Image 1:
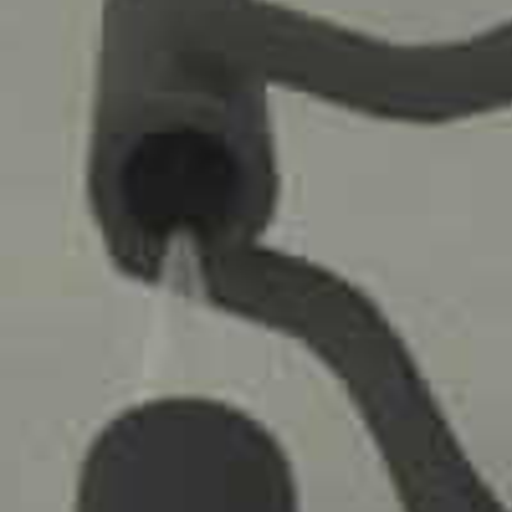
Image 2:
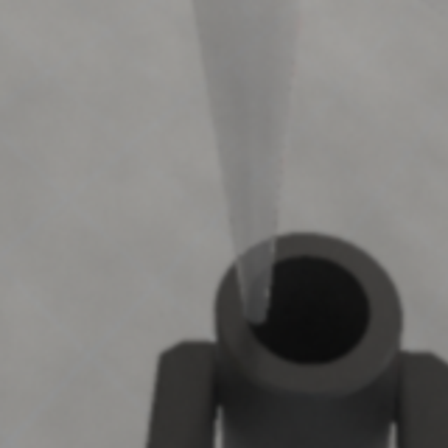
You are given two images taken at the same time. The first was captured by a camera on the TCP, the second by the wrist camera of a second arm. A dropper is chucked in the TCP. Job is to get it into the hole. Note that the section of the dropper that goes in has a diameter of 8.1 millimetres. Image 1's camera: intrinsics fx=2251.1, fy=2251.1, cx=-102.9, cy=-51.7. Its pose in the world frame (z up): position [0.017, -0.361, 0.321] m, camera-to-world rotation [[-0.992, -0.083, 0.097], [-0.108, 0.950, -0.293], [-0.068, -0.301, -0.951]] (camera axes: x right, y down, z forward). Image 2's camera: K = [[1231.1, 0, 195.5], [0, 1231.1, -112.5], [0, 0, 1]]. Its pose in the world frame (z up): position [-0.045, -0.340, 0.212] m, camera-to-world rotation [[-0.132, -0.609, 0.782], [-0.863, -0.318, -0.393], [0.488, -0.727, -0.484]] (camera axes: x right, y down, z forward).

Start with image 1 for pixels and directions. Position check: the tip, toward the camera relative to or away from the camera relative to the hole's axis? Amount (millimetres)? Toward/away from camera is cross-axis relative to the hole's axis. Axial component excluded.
away, 4 mm

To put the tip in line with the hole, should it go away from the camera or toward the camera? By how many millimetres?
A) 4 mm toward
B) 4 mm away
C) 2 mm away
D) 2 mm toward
A

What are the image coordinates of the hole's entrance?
[182, 186]

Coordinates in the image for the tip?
[181, 240]

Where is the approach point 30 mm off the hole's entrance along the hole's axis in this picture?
[185, 344]

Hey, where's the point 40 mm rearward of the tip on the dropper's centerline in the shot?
[185, 479]

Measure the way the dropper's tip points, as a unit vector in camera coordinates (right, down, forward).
[0.11, -0.25, 0.96]

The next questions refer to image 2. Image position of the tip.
[255, 314]

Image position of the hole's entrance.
[307, 308]

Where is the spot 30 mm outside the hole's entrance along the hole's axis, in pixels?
[314, 43]

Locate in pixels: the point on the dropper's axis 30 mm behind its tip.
[249, 48]

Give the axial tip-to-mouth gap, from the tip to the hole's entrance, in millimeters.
1 mm

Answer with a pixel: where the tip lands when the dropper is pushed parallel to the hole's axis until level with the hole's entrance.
[255, 319]

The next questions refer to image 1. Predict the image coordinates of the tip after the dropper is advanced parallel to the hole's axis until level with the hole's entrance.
[181, 237]

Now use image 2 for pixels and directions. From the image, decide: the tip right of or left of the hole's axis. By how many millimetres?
left, 4 mm

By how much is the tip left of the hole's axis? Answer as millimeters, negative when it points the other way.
4
